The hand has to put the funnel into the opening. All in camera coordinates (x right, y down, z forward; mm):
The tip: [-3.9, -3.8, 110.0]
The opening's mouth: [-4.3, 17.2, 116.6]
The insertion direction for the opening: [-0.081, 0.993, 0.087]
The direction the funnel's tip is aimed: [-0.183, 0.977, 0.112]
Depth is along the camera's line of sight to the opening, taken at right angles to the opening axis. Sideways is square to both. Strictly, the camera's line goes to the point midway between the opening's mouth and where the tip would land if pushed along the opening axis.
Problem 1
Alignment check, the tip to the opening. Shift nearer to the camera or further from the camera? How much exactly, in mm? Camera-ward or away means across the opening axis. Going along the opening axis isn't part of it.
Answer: 5 mm further
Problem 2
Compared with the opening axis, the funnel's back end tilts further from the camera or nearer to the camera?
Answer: nearer
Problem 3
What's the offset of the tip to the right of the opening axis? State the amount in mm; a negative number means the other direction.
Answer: -1
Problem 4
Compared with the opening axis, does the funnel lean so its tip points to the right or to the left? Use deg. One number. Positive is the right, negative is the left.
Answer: -6
